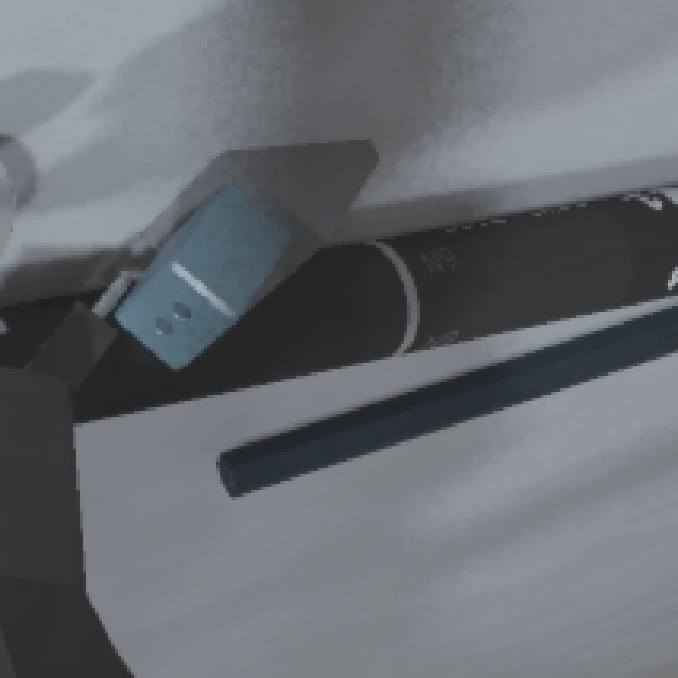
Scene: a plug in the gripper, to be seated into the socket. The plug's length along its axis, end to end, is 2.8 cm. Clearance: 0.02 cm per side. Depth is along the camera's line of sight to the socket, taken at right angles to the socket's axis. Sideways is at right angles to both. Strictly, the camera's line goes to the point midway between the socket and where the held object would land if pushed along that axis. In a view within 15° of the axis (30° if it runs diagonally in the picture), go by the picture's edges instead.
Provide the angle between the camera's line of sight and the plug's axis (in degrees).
49 deg
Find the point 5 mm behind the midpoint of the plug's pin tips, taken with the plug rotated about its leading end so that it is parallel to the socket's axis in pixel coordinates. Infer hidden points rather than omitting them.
(88, 326)
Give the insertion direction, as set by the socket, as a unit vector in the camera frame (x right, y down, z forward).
[0.51, -0.54, 0.67]
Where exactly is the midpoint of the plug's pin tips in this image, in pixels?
(119, 285)
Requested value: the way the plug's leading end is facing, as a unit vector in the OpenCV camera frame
[0.51, -0.55, 0.67]
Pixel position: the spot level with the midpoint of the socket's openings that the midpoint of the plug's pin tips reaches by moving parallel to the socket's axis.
(120, 284)
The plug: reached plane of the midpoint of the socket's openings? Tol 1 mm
Yes
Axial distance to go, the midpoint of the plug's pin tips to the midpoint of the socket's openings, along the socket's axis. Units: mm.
0.2 mm
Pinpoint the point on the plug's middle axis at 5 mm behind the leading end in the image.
(88, 326)
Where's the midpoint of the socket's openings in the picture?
(172, 319)
